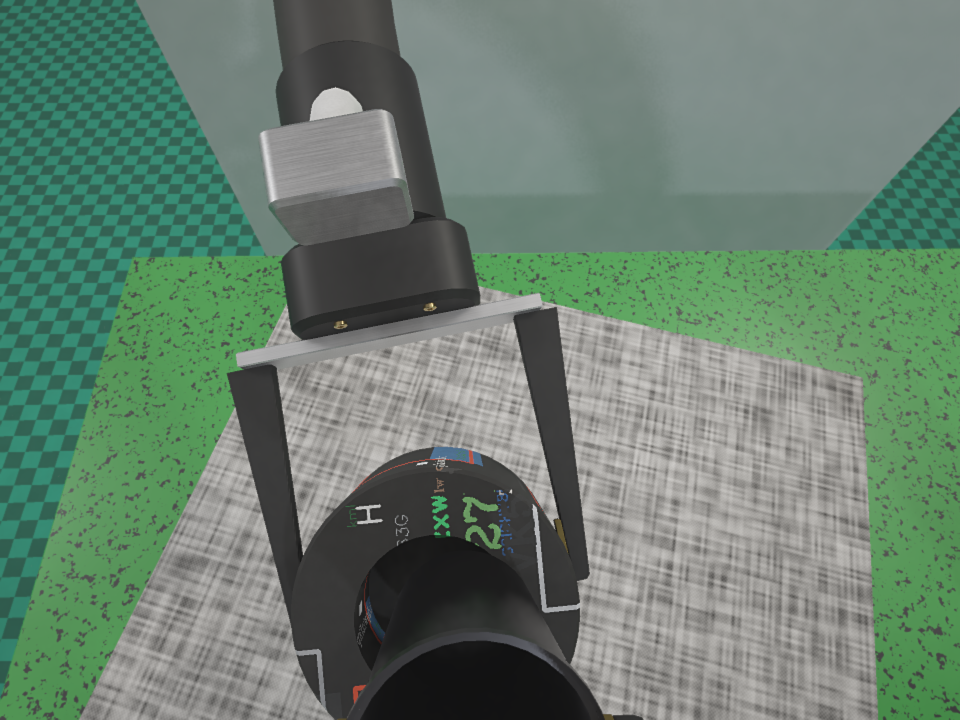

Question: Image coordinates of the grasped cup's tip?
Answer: [464, 622]
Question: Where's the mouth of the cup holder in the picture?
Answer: [437, 618]
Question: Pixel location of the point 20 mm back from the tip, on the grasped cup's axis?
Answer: [466, 652]
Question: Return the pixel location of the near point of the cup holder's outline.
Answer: [441, 535]
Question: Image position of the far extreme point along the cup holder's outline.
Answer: [432, 702]
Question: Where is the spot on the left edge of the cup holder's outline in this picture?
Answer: [354, 615]
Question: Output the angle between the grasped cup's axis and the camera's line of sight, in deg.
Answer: 22.5
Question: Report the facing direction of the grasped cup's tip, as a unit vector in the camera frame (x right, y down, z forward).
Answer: [-0.05, 0.04, 1.00]
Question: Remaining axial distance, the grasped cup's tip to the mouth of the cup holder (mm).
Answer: 3.7 mm
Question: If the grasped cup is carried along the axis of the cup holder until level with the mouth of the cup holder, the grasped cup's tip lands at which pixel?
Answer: [464, 617]
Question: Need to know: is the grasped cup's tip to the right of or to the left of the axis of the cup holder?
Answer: Right
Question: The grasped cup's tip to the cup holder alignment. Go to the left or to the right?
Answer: Left
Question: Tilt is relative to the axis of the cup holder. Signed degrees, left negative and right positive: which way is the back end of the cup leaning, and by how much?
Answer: +1.6°
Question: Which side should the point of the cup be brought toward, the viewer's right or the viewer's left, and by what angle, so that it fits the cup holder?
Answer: The viewer's right, 1.6°
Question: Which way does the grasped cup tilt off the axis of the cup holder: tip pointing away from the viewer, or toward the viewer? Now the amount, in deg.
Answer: 1.0 degrees away
